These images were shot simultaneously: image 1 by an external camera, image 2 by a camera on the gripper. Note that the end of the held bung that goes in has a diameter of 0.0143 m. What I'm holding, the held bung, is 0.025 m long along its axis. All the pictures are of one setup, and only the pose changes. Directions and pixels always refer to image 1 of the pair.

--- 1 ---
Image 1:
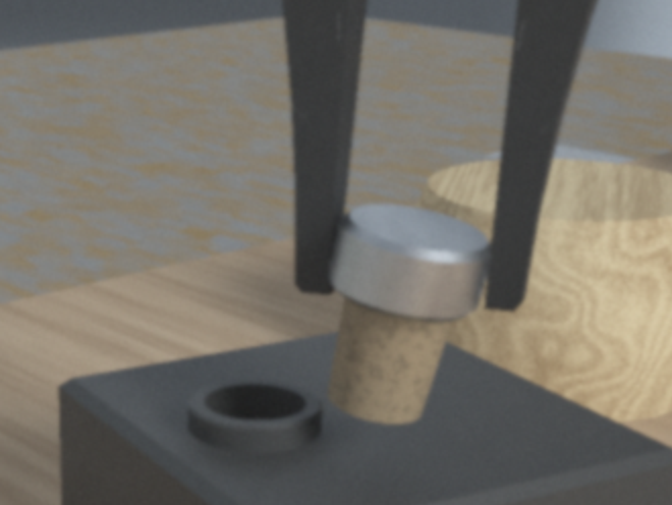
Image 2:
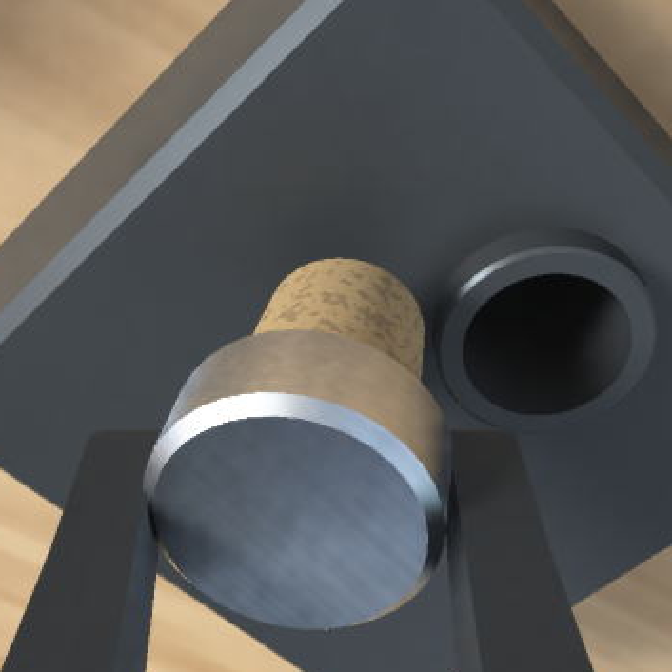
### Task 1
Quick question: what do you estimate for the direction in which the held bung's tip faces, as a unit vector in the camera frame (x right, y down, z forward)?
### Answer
[-0.14, 0.86, 0.49]

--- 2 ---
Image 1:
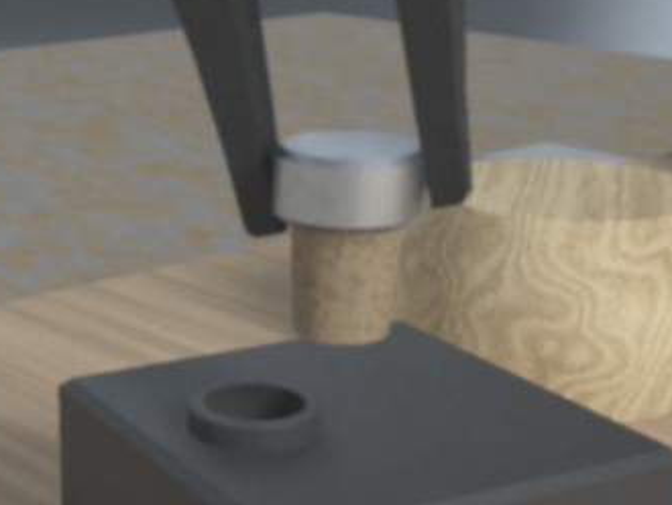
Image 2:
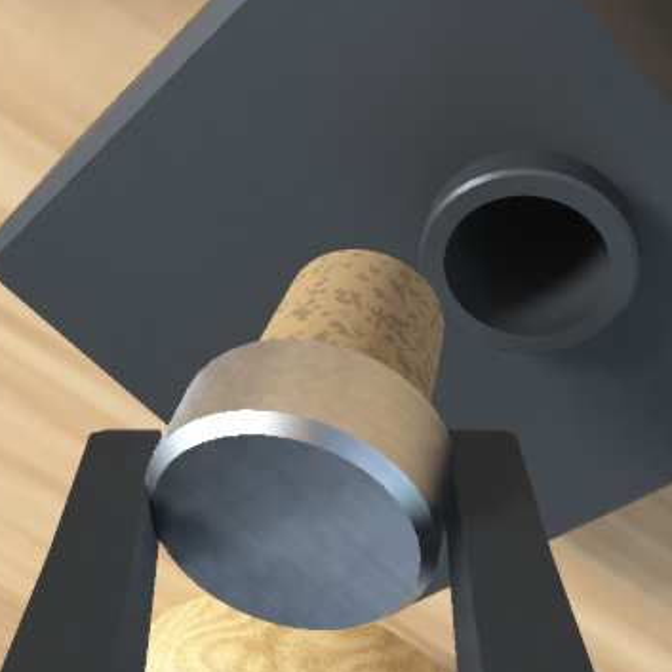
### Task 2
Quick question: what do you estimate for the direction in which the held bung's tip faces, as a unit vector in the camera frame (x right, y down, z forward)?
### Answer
[0.01, 0.90, 0.44]

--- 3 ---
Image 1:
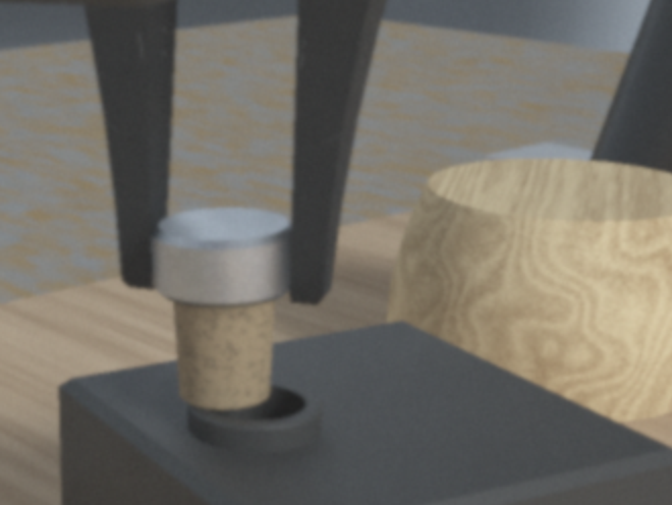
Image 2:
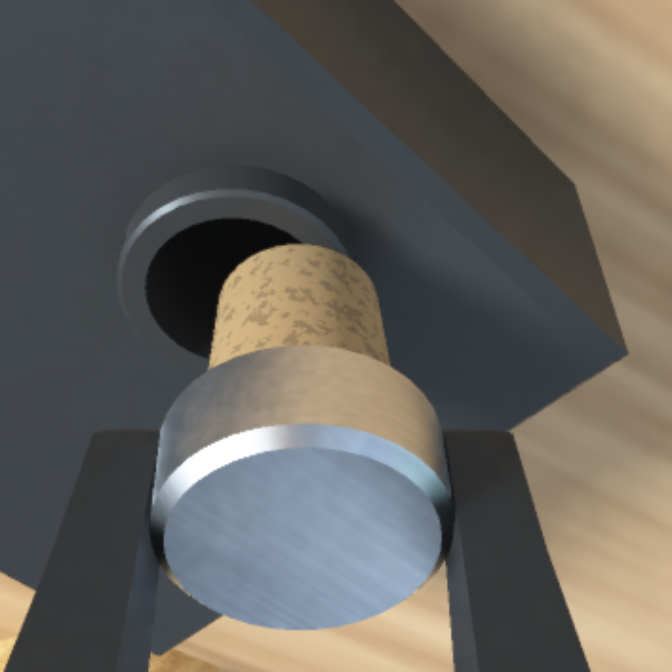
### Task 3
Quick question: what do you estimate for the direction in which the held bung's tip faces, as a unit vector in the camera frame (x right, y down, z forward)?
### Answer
[0.04, 0.90, 0.44]
